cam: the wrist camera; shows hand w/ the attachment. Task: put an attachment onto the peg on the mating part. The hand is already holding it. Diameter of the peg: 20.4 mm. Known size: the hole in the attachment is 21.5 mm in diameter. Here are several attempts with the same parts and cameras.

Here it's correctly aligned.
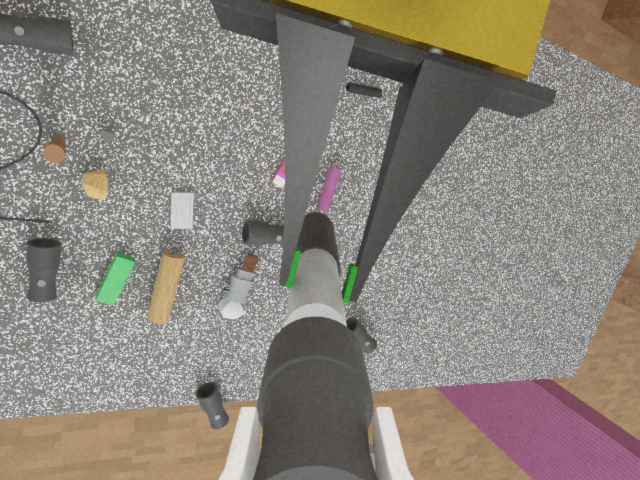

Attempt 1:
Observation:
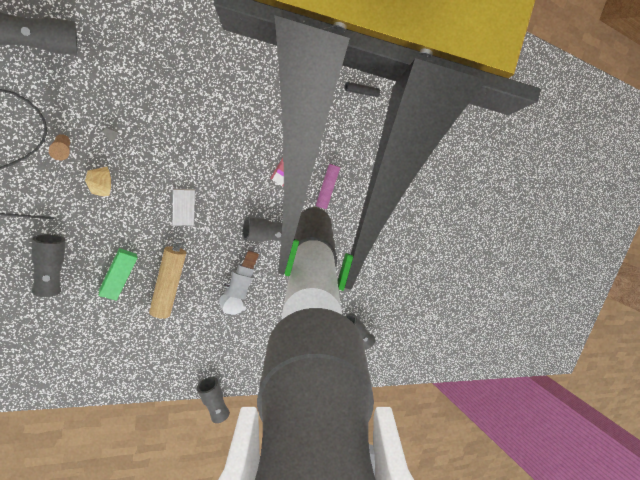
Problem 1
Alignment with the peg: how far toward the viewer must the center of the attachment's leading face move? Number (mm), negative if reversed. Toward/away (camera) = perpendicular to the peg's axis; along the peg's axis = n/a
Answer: -1.5
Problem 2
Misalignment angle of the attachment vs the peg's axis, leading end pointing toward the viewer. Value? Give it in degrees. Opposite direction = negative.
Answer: 5
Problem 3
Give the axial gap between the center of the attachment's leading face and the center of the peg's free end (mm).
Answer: 27.1
